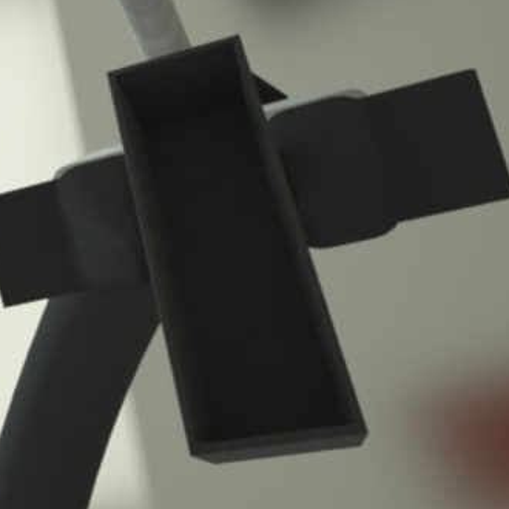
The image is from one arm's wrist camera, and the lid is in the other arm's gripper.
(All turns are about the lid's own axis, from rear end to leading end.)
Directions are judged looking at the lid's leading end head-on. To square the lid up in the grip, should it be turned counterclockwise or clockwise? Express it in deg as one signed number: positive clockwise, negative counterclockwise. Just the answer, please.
-0.8
